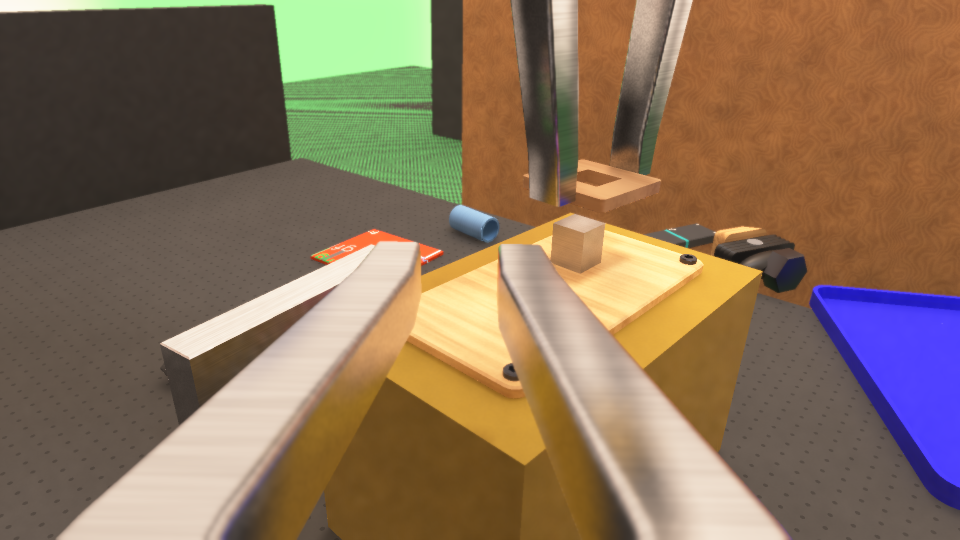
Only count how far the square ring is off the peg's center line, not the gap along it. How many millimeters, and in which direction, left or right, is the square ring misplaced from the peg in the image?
2.9 mm, right
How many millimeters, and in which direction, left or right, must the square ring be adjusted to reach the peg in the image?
2.9 mm, left
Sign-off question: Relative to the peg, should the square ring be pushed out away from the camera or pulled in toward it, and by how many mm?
In toward the camera, 5.6 mm
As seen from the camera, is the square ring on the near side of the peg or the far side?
far
